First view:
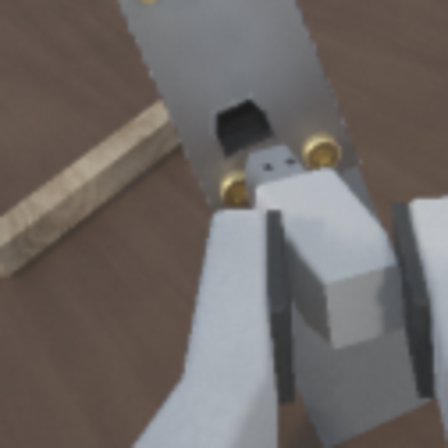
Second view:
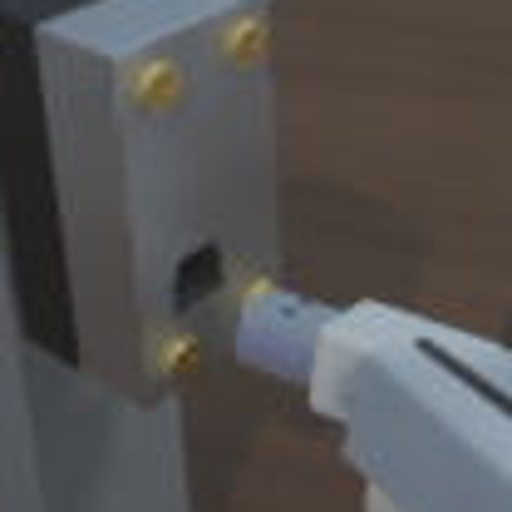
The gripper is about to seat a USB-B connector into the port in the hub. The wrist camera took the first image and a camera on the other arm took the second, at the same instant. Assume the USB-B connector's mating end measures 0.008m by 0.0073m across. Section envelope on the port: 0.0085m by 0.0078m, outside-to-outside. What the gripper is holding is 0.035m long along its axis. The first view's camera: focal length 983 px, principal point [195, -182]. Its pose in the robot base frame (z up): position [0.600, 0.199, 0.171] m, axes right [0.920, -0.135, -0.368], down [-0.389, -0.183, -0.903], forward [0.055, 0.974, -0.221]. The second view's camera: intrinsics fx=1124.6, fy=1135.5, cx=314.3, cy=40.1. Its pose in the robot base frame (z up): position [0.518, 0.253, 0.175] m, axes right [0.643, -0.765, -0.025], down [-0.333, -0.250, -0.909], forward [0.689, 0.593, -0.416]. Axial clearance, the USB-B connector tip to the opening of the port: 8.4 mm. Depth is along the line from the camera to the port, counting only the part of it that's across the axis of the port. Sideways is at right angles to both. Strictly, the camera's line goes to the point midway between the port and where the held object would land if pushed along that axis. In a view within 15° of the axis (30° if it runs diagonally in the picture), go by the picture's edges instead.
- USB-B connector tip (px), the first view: [269, 170]
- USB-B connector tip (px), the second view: [255, 321]
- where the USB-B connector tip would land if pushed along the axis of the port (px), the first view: [258, 142]
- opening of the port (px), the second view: [197, 275]
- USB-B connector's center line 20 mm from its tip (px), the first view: [318, 238]
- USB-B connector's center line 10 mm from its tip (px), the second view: [323, 346]
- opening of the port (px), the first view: [241, 126]
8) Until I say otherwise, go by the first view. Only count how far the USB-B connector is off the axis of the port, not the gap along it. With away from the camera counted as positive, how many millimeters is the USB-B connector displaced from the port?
4 mm
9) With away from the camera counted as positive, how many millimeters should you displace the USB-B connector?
-4 mm
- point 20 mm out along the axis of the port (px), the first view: [267, 196]
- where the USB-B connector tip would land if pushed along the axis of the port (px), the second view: [207, 295]
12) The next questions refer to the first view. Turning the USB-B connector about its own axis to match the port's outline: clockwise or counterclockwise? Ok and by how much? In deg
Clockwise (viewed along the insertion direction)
15° counterclockwise
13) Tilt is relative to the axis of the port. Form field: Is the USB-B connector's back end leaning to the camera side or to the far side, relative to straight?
The back end leans 2° to the camera side.
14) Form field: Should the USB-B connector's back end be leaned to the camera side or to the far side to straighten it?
The back end should be leaned 2° to the far side.
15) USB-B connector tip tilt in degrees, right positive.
-8
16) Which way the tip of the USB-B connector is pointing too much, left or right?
It points too much to the left.
